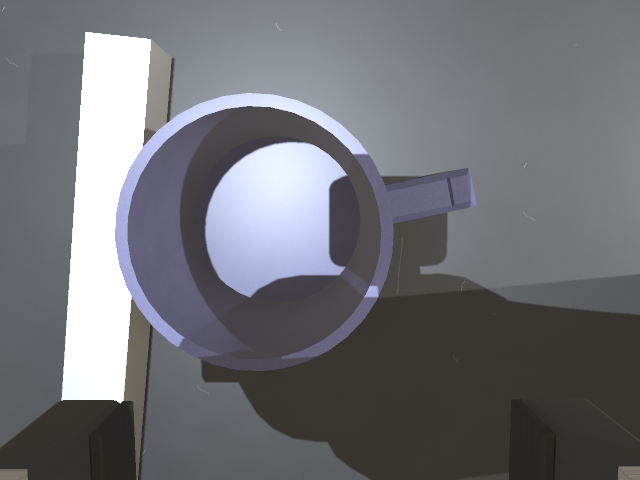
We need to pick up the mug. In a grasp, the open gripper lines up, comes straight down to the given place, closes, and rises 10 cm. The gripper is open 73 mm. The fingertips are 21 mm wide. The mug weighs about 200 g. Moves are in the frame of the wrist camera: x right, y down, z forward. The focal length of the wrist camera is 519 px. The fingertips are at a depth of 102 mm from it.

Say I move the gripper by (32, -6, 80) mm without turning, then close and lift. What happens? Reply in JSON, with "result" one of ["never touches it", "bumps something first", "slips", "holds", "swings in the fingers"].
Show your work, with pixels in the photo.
Open fingertips: (309, 341) and (518, 340)
Their height above the table: 50 mm
Way in: a finger hits the mug at (305, 361).
Answer: {"result": "bumps something first"}

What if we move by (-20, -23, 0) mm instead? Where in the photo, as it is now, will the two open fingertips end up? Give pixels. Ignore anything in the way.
(34, 333) and (407, 332)
